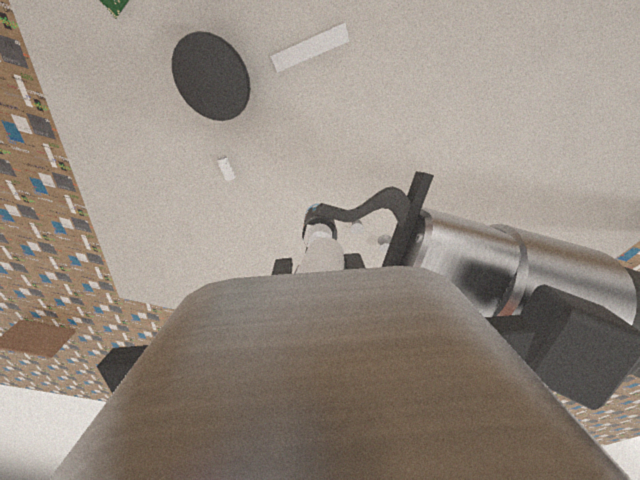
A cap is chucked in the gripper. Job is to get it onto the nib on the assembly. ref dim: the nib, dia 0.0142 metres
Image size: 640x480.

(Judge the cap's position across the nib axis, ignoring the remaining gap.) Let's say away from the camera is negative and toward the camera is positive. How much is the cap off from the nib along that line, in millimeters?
+1 mm
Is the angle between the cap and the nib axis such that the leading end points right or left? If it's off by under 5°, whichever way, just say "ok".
right
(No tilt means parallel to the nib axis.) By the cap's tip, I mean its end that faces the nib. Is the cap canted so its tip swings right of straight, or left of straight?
Right
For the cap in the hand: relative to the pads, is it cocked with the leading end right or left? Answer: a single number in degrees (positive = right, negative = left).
10
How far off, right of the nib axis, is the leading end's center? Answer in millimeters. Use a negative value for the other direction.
2
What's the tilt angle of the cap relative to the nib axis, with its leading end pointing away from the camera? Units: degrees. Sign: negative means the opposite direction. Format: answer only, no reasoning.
-1
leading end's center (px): x=325, y=255
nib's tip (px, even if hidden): x=320, y=248
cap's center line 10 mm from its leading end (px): x=323, y=264
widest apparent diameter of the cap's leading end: 38 px
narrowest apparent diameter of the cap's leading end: 35 px
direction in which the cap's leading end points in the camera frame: [0.11, -0.34, 0.93]
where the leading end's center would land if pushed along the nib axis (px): x=325, y=246
